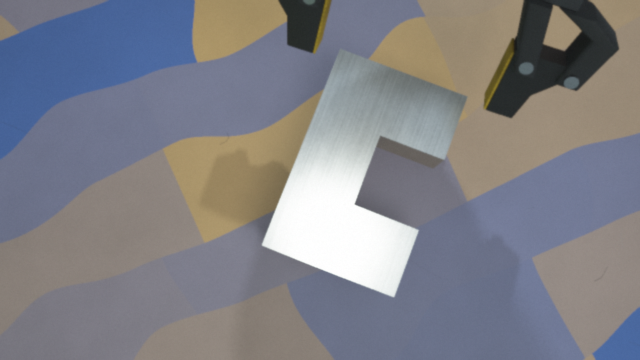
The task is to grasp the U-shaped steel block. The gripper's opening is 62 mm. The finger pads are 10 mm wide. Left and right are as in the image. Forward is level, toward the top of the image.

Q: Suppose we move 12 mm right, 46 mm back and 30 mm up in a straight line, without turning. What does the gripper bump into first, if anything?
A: Nothing
